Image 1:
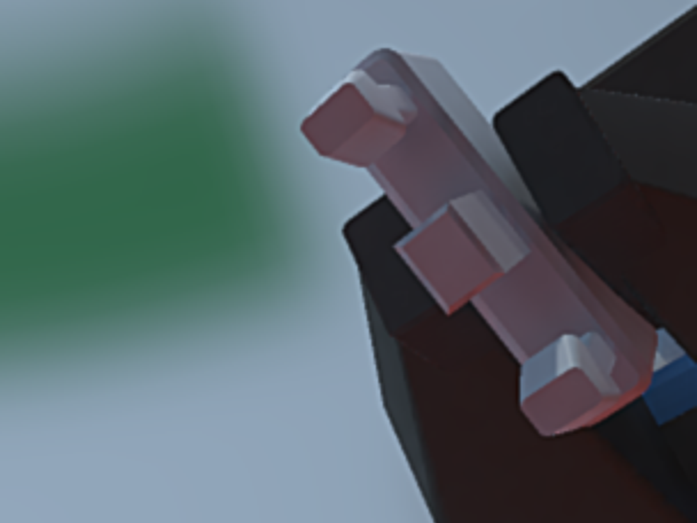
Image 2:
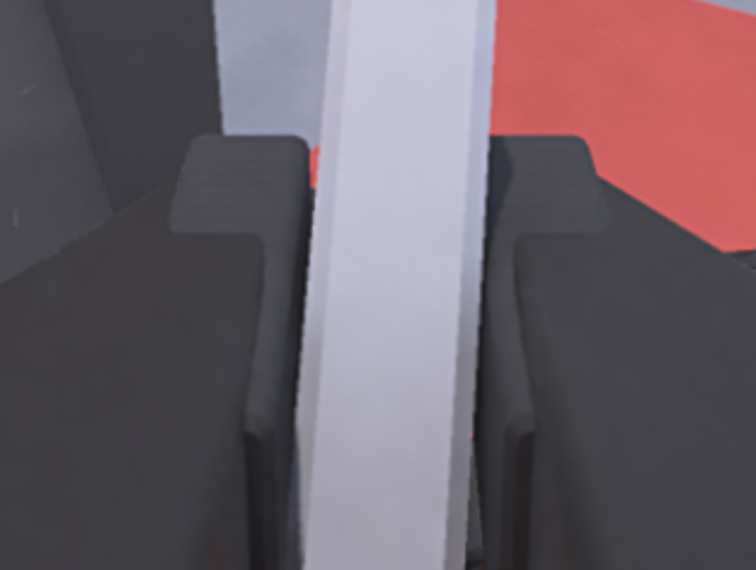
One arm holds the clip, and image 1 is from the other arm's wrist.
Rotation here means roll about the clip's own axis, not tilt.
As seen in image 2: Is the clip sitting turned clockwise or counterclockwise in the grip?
clockwise

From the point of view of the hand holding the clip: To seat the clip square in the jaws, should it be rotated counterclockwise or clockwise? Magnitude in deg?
counterclockwise, 4 degrees

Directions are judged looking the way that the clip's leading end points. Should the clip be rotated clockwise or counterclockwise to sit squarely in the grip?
counterclockwise

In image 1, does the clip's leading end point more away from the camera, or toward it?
toward

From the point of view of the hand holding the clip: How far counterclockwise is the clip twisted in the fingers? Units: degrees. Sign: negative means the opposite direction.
-4
